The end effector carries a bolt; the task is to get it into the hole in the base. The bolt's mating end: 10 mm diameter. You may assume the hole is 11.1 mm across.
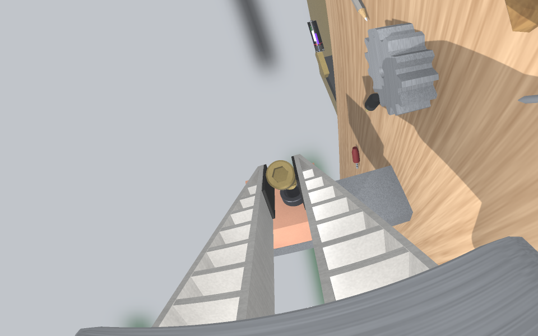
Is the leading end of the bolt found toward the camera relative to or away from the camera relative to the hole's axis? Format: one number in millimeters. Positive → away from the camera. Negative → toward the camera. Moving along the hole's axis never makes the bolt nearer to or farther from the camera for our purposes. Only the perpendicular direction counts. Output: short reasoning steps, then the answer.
Tip at [290, 183], hole at [292, 190]
Gap along the axis ≈ 8.4 mm
Pushed straight in, it lands at [292, 189]
Its miss has a component of 0.8 px away from the camera
Scale that way ≈ 1.1 px/mm
Offset = 0.8 / 1.1 = 0.7 mm
So: +0.7
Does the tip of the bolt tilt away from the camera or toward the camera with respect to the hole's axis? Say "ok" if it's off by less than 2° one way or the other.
Away
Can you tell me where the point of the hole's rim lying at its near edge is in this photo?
[295, 196]
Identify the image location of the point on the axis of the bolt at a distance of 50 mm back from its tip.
[280, 174]
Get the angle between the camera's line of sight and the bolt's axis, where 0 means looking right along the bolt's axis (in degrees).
8°
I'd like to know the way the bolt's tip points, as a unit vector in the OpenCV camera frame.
[0.19, 0.13, 0.97]
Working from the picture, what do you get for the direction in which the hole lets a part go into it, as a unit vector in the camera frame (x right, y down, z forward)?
[0.29, 0.60, 0.74]
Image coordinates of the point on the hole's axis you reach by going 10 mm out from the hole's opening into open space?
[289, 182]
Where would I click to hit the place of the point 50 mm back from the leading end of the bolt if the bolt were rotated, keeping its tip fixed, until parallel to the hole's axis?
[270, 133]
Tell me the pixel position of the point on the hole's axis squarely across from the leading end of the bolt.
[290, 183]
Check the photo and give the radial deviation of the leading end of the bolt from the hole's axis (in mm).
0.7 mm
